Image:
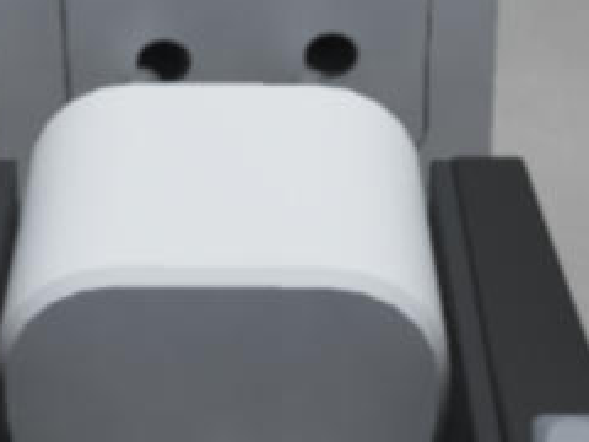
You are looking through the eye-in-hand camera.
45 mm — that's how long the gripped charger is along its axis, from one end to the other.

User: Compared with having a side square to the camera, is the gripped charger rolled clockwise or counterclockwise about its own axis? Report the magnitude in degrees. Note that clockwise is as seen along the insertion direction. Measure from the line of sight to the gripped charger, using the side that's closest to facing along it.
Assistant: 0°
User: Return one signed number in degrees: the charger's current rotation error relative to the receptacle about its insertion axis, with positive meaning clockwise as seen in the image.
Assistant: 2
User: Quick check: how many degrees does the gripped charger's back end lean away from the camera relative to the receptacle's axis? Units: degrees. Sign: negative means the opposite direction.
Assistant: -4
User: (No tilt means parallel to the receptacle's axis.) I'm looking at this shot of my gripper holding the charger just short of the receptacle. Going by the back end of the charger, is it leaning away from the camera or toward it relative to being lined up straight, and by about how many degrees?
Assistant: Toward the camera, 4°
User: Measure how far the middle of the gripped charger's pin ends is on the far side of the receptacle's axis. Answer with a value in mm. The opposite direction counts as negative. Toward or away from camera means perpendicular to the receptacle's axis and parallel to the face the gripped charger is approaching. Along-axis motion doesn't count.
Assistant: +2.7
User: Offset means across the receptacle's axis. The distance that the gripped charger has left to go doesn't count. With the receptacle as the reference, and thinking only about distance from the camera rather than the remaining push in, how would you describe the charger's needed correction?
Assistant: Closer to the camera
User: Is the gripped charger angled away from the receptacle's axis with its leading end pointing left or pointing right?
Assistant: right
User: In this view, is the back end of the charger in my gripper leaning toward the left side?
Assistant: Yes
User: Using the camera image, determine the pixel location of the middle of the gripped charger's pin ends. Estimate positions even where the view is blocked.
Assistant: (226, 83)
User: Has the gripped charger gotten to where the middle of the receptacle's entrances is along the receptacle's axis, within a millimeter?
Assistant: yes
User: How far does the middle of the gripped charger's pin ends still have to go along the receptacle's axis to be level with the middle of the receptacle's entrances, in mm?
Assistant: 0.7 mm
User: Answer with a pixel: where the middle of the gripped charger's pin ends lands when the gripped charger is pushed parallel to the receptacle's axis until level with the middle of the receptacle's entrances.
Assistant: (226, 79)
